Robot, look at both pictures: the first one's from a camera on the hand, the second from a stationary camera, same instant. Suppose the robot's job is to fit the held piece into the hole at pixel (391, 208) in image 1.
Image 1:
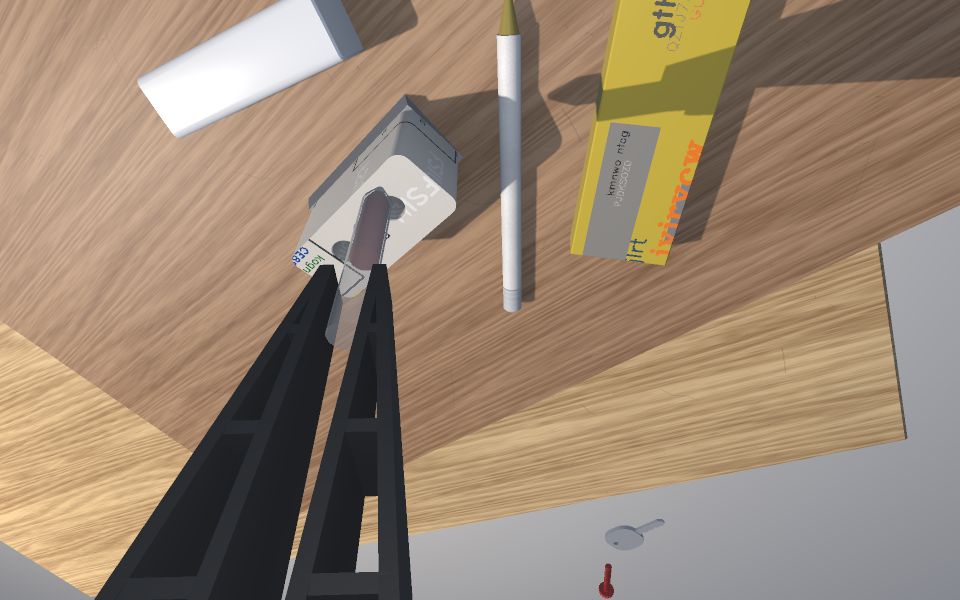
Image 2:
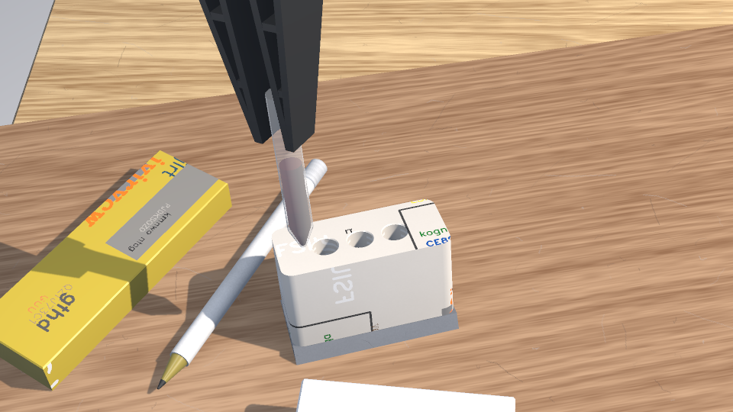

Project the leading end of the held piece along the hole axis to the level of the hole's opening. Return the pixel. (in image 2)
(306,268)
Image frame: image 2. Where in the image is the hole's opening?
(325,246)
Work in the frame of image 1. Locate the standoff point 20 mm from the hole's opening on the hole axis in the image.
(385,238)
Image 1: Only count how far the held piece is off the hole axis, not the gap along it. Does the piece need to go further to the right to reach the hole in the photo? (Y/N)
Y
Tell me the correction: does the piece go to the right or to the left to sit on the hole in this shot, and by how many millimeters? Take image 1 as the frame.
To the right, 5.6 millimeters
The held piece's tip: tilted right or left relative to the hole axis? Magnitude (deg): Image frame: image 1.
Left, 1°
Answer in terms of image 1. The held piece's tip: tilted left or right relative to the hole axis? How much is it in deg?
Left, 1°
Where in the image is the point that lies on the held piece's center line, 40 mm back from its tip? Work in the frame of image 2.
(290,164)
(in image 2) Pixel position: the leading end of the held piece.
(303,245)
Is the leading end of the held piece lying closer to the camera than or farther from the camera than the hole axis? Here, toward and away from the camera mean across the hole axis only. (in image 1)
Closer
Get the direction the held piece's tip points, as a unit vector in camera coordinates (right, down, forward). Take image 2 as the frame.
[0.09, 0.80, 0.60]
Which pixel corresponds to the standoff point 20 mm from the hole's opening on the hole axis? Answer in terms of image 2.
(320,208)
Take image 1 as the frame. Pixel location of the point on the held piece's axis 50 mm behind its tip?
(359,279)
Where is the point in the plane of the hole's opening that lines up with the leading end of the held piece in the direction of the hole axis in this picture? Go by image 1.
(384,172)
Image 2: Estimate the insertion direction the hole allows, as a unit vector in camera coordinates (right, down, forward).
[0.08, 0.79, 0.60]
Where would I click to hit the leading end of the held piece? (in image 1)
(380,189)
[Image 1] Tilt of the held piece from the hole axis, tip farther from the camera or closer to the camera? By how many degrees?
0°
